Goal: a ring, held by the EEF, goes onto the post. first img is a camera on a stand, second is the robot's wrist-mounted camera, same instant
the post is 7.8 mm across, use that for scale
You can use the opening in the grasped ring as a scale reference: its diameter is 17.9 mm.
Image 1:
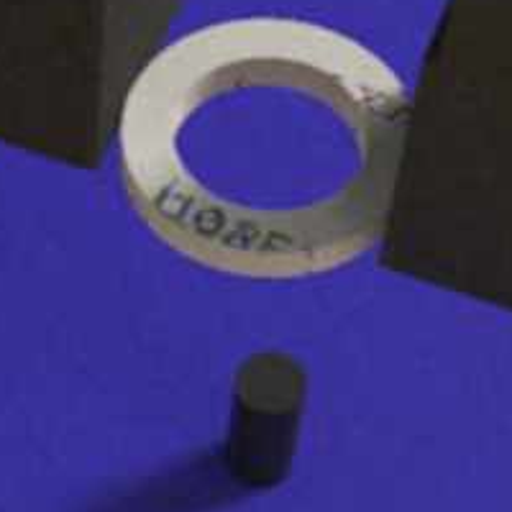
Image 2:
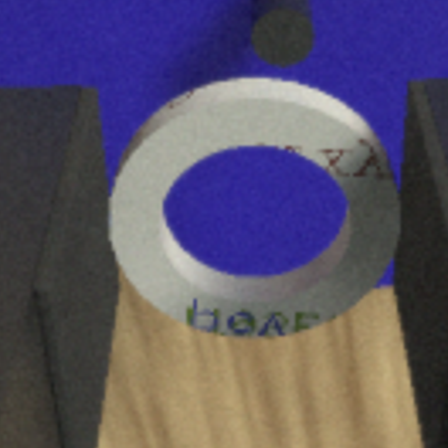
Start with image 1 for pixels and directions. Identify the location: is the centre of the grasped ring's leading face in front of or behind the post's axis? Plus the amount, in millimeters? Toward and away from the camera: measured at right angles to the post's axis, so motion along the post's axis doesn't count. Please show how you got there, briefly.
Image 1: leading end at [266, 159], post at [271, 381]
Image 2: leading end at [254, 203], post at [283, 38]
Let g be the gap along the axis, d the offset away from image 1's camera, and s the offset to the right in image 1
s ≈ -3.8 mm
In image 1 it looks 20.4 mm out along the axis: 0.55 g + 0.84 d + 0.01 s = 20.4
In image 2 it looks 15.3 mm out along the axis: 0.43 g - 0.89 d - 0.14 s = 15.3
Solving: g = 36.0 mm, d = 0.8 mm
Answer: Behind, 0.8 mm

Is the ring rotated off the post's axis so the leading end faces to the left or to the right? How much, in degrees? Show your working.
Leading end at [266, 159]
10 mm back along its center line: [275, 90]
If it were straight, that would be at [275, 90]
The difference has a component of 0.1 px to the left
At about 11.23 px/mm, that's 0.1 / 11.23 = 0.0 mm
Its back end leans asin(0.0 / 10) = 0° that way
Answer: 0°
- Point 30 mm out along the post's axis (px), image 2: [292, 168]
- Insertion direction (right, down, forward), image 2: [-0.02, -0.60, 0.80]
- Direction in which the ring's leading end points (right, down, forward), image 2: [-0.02, -0.60, 0.80]
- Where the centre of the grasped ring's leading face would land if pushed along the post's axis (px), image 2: [251, 39]
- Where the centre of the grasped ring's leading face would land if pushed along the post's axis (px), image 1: [236, 370]

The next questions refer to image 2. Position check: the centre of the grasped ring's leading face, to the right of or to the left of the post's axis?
Left

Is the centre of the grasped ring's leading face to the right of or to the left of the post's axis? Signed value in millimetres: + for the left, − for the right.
3.9
